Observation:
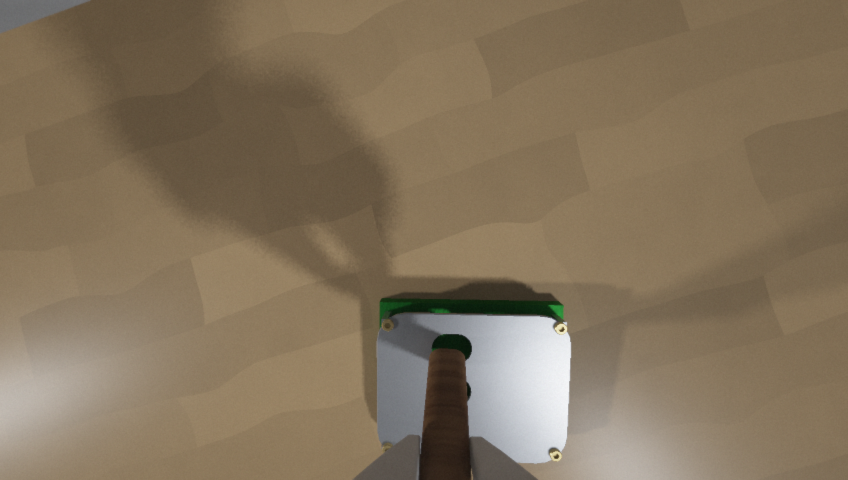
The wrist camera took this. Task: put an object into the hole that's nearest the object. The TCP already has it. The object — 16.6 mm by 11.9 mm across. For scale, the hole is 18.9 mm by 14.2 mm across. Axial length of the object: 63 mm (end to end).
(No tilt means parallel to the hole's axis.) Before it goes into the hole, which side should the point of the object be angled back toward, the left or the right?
It should be angled back toward the left.
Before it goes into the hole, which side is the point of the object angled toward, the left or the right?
It's angled toward the right.
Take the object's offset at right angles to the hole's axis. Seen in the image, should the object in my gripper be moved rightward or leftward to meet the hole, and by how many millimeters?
Rightward, 3 mm
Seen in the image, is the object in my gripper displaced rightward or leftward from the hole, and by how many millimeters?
Leftward, 3 mm
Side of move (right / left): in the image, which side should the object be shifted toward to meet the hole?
Right
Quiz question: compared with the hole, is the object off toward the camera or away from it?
Away from it
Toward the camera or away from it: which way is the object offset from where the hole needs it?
Away
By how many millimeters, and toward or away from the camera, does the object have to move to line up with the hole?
3 mm toward the camera.
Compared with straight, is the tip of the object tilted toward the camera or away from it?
The tip is tilted 17.0° toward the camera.
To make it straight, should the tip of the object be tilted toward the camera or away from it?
The tip should be tilted 17.0° away from the camera.
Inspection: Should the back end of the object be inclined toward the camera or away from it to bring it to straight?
The back end should be inclined 17.0° toward the camera.
